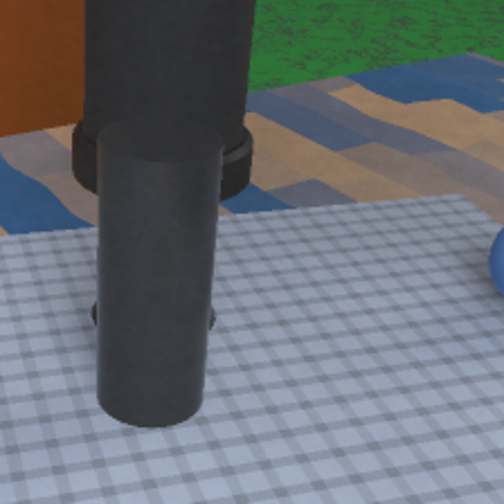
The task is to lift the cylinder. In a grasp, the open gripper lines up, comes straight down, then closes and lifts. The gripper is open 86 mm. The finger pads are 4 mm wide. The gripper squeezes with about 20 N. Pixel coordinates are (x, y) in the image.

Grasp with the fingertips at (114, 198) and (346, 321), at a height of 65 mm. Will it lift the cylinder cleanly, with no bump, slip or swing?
No
